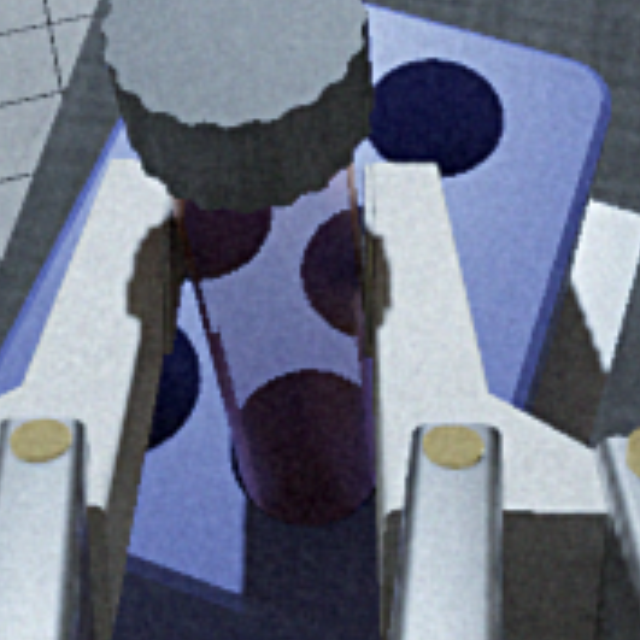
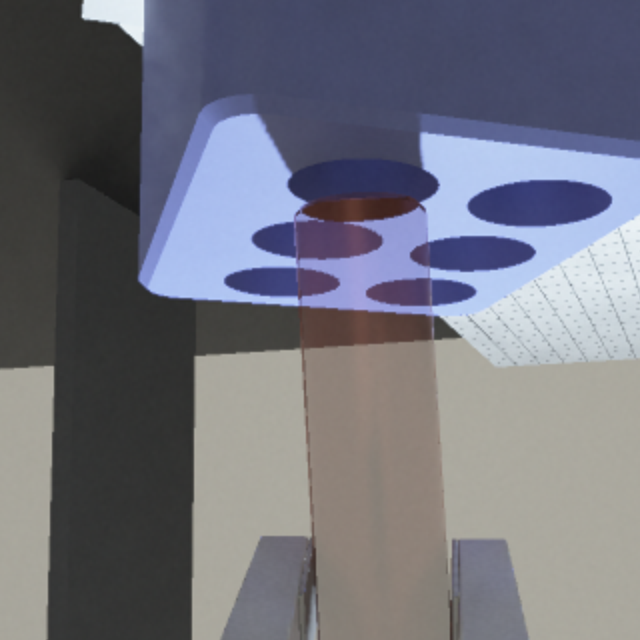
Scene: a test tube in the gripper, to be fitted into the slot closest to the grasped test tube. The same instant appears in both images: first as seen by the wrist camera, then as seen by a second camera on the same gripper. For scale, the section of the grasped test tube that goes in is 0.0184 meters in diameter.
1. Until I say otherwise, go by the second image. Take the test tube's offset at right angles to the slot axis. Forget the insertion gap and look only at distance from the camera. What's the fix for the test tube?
Move it away from the camera.
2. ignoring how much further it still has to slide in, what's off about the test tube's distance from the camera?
it's too close
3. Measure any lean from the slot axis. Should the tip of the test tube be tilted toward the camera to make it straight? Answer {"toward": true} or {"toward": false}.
{"toward": false}
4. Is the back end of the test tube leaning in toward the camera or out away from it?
away
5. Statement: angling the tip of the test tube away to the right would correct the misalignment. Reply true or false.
true
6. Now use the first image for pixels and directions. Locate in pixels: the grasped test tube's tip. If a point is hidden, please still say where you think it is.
(311, 460)
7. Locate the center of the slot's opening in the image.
(310, 445)
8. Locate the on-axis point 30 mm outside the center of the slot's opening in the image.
(302, 353)
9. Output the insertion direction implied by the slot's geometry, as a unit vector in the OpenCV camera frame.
[0.02, 0.58, 0.81]
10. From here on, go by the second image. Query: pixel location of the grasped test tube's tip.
(359, 207)
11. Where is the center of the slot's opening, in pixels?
(363, 186)
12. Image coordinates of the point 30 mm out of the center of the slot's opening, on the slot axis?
(364, 394)
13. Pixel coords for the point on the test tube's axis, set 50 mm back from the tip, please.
(380, 568)
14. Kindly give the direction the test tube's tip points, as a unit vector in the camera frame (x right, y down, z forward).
[-0.06, -1.00, 0.05]
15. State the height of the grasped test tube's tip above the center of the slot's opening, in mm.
4.3 mm
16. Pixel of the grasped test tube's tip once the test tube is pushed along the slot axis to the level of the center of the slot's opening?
(359, 177)
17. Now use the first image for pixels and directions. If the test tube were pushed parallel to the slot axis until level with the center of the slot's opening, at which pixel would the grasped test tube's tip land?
(312, 472)
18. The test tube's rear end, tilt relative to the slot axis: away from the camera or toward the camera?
away
